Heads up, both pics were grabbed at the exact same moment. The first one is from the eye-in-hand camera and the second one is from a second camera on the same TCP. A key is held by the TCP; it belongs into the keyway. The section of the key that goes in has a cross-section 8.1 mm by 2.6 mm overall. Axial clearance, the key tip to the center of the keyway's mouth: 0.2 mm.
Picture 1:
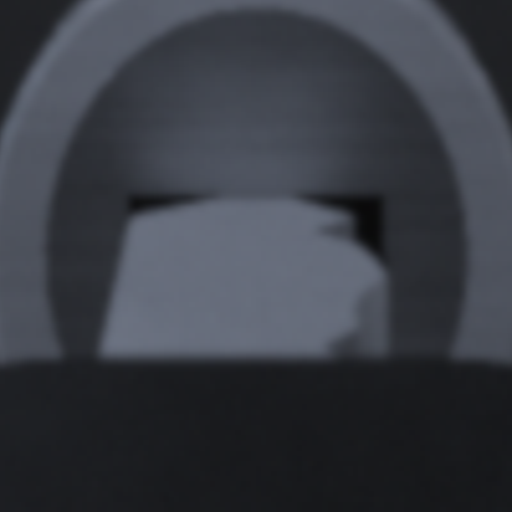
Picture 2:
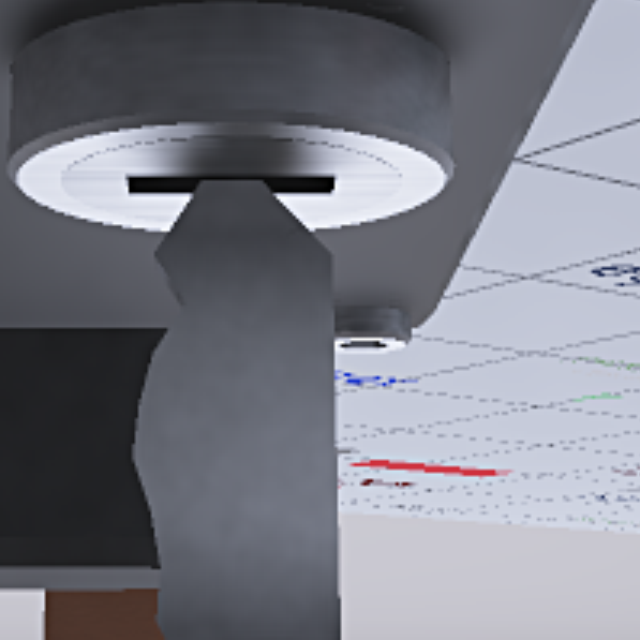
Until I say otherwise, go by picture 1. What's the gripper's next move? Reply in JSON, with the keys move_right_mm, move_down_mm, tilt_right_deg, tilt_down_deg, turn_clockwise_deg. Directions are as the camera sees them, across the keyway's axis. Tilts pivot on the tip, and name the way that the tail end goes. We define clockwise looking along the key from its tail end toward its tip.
{"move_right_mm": 0.0, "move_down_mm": 0.2, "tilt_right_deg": 0, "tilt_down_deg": 0, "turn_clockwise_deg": 0}
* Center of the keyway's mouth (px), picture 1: (256, 247)
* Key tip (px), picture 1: (256, 243)
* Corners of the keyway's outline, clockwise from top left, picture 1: (128, 194), (384, 194), (386, 302), (127, 302)
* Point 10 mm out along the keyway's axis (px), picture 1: (256, 326)
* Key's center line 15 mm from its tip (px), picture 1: (256, 368)
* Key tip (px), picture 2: (231, 188)
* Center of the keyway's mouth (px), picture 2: (231, 184)
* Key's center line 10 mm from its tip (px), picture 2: (231, 440)
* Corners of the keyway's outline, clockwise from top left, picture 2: (125, 174), (336, 174), (332, 193), (129, 193)
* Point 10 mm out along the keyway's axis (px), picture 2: (231, 435)
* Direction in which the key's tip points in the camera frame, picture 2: [0.00, -0.91, 0.41]
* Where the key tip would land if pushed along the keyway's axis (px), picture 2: (231, 185)
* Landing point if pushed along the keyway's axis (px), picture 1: (256, 242)
